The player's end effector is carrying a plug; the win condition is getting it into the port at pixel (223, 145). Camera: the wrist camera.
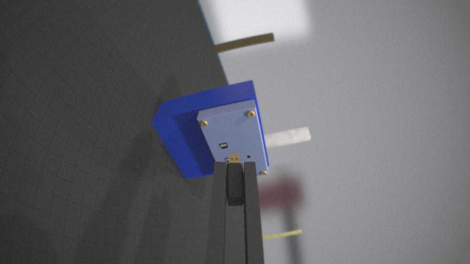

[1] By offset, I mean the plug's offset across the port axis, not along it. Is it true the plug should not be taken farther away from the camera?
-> No
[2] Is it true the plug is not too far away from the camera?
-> Yes
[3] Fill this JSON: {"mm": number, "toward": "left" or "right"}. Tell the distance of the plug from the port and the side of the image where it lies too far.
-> {"mm": 10, "toward": "right"}
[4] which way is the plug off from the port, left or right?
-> right
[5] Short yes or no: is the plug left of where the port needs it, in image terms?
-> No
